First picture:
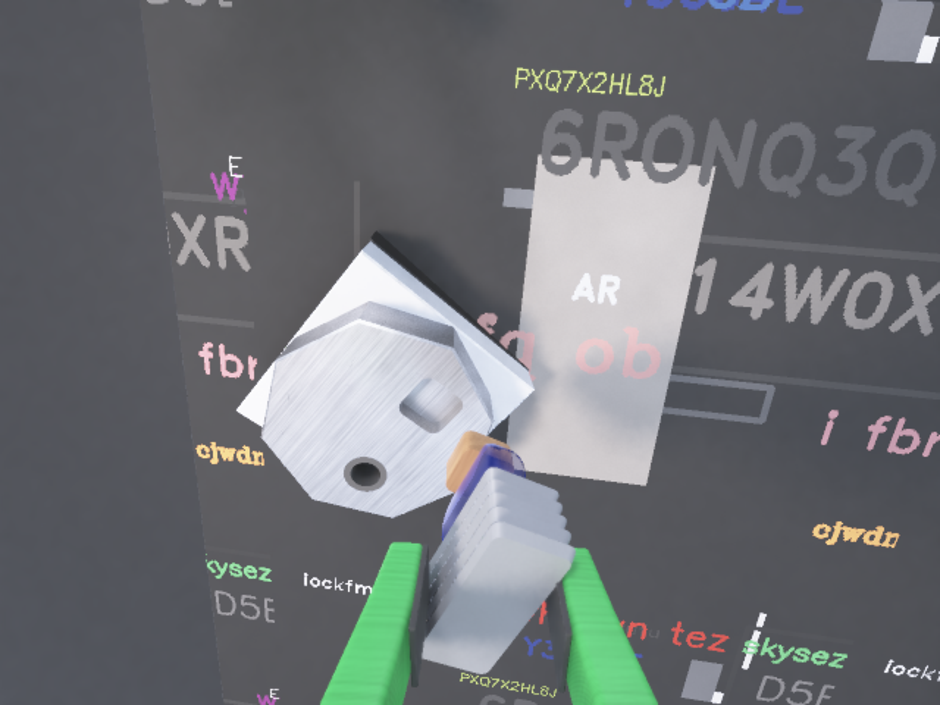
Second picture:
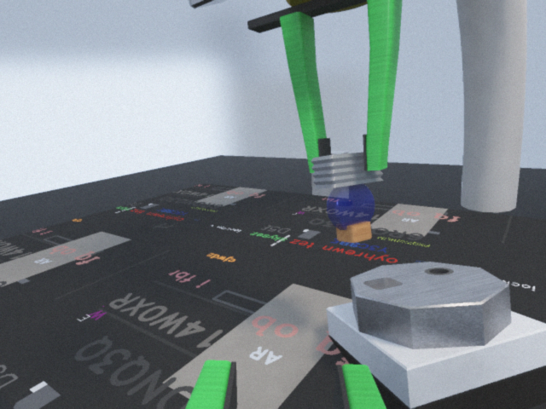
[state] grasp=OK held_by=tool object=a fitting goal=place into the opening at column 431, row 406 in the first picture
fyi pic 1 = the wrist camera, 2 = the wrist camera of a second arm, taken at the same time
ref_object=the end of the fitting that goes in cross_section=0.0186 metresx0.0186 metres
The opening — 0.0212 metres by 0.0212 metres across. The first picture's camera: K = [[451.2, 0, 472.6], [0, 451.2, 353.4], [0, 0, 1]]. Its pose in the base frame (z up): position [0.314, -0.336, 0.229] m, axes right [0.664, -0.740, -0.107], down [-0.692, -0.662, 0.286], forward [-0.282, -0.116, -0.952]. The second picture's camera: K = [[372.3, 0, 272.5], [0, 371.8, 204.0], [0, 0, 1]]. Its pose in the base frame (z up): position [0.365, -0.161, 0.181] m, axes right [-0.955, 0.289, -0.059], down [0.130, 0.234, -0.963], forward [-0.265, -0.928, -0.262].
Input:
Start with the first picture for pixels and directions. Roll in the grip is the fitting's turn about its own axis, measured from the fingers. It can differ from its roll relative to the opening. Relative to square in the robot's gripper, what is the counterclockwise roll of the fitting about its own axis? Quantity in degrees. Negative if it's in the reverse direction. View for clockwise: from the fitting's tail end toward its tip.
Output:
-26
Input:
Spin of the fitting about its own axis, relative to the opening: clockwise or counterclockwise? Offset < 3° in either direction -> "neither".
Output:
counterclockwise
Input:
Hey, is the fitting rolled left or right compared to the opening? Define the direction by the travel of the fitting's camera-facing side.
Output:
left
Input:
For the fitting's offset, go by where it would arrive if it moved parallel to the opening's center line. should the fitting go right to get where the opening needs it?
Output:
no
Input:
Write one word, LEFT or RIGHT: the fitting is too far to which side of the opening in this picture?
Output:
RIGHT
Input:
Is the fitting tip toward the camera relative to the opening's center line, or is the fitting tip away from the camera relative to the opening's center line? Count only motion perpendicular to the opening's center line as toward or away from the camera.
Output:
away
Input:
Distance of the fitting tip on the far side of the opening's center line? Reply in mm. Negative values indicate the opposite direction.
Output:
2.9
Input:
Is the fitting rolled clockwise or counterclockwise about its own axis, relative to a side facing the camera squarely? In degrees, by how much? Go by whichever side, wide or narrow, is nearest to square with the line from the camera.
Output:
clockwise, 30°
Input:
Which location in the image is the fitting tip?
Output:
[478, 456]
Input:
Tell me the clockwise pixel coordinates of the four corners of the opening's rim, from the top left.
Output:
[427, 374], [467, 404], [434, 437], [394, 409]
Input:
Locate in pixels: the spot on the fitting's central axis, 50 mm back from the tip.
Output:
[487, 576]
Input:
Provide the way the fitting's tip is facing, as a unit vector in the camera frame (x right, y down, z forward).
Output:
[-0.04, -0.41, 0.91]
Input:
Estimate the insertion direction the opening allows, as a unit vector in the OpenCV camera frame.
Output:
[-0.04, -0.41, 0.91]
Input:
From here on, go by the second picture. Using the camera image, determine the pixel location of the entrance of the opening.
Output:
[382, 283]
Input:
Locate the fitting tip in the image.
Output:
[354, 239]
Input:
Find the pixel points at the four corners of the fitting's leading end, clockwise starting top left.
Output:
[336, 240], [354, 236], [372, 238], [353, 243]
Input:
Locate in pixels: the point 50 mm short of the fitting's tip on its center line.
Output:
[347, 168]
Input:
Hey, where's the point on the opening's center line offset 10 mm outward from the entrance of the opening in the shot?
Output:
[381, 268]
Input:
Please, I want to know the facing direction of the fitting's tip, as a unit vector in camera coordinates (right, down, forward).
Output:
[0.11, 0.99, 0.08]
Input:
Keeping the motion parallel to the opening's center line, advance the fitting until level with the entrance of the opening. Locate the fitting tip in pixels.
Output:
[358, 280]
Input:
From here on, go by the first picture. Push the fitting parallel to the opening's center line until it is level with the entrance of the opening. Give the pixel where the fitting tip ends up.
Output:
[475, 412]
